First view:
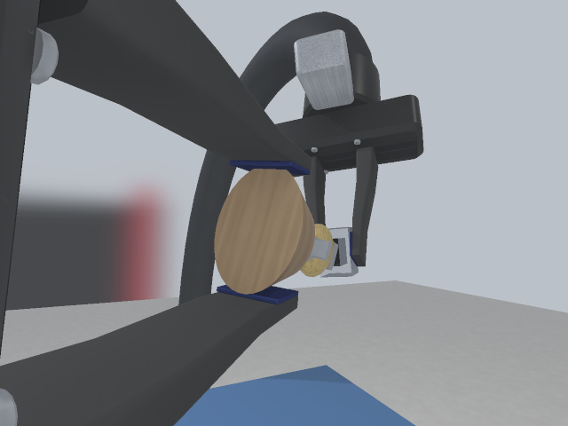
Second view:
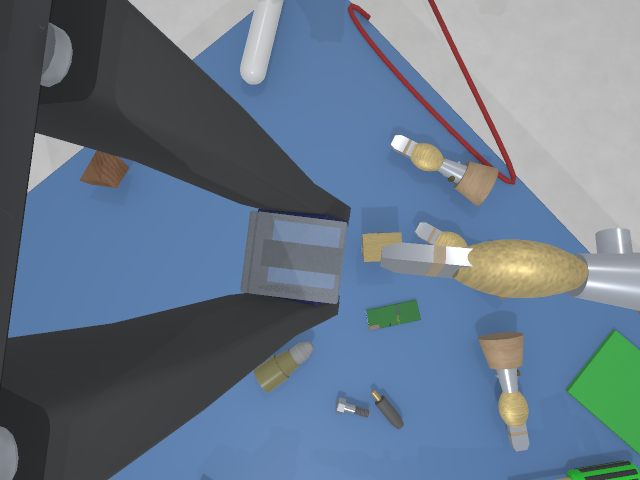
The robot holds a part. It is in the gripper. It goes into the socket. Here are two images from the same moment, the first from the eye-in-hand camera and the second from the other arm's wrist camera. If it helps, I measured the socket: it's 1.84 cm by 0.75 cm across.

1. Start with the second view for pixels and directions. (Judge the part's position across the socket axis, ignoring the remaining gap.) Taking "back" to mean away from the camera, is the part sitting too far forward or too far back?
too far back

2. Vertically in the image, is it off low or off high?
High

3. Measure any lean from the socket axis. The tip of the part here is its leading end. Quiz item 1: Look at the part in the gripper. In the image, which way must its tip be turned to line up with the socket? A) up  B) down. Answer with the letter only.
A

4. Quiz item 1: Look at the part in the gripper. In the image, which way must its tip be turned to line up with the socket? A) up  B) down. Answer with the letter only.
A

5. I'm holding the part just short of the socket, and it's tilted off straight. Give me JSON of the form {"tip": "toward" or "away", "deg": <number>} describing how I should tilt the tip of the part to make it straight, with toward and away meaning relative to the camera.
{"tip": "toward", "deg": 8.9}

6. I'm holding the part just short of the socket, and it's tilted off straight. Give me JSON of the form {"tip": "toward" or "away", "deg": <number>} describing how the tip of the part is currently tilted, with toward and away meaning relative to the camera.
{"tip": "away", "deg": 8.9}
